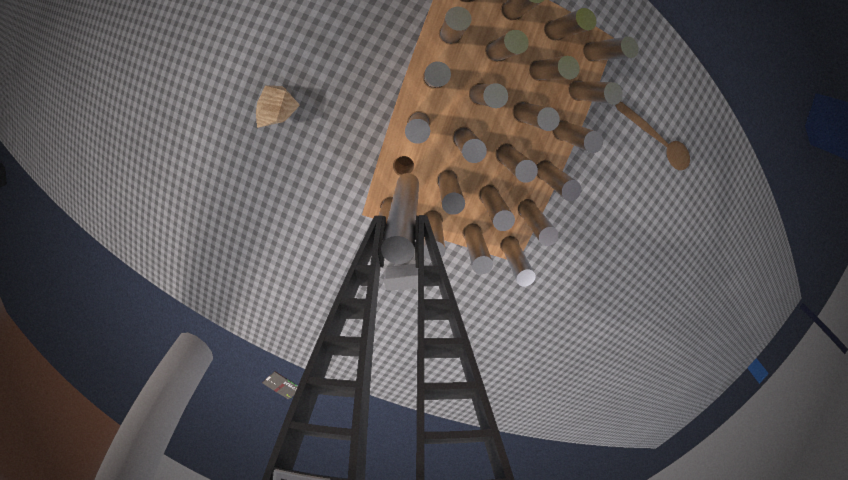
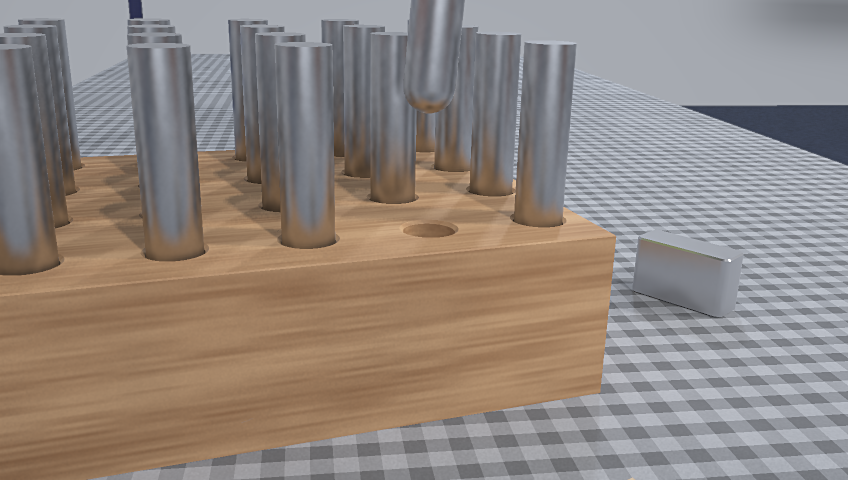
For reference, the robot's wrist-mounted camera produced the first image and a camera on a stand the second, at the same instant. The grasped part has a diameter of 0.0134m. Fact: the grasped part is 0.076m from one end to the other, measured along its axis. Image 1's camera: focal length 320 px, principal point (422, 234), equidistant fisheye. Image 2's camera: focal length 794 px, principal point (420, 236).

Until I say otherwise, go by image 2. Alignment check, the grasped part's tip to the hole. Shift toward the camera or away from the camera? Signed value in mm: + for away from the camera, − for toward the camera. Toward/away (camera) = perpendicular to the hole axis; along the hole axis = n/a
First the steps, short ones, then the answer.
Image 2: tip at (426, 112), hole at (428, 228)
Image 1: tip at (408, 180), hole at (404, 165)
Let g be the gap along the axis, d the offset away from image 2's camera, and s the offset to the right in image 2
s ≈ -1.3 mm
In image 2 it looks 29.8 mm out along the axis: 0.95 g + 0.3 d = 29.8
In image 1 it looks 4.7 mm across the axis (right is positive): 0.91 d - 0.41 s = 4.7
Solving: g = 29.9 mm, d = 4.6 mm
So: -4.6

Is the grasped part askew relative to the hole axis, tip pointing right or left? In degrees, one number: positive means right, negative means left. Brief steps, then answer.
Tip at (426, 112)
20 mm back along its center line: (434, 33)
If it were straight, that would be at (428, 32)
The difference has a component of 6.1 px right
At about 3.99 px/mm, that's 6.1 / 3.99 = 1.5 mm
Its tail end leans asin(1.5 / 20) = 4° that way, so its tip points left
So: -4

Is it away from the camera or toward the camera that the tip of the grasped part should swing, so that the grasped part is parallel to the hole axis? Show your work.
If it were straight, the grasped part would be seen about 81° from end-on
It's seen about 83° from end-on
Its tail end leans 83 - 81 = 2° away from the camera, so its tip points toward the camera
So: away

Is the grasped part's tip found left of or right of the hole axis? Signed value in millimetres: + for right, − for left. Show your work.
Tip at (426, 112), hole at (428, 228)
Gap along the axis ≈ 29.8 mm
Pushed straight in, it lands at (424, 222)
Its miss has a component of 4.9 px left
Scale that way ≈ 3.75 px/mm
Offset = 4.9 / 3.75 = 1.3 mm
So: -1.3

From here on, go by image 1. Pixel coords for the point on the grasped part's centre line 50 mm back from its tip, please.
(402, 219)

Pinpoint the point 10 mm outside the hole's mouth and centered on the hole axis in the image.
(403, 169)

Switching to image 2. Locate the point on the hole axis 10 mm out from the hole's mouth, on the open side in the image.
(429, 191)

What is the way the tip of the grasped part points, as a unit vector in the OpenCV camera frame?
[-0.10, 0.96, 0.27]

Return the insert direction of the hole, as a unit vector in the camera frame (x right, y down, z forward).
[-0.02, 0.95, 0.31]

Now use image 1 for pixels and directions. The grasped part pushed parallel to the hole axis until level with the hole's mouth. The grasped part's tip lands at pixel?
(410, 168)

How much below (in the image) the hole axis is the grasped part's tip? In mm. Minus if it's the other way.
1.9

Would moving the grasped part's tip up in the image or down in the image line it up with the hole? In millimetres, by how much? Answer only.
up, 1.9 mm
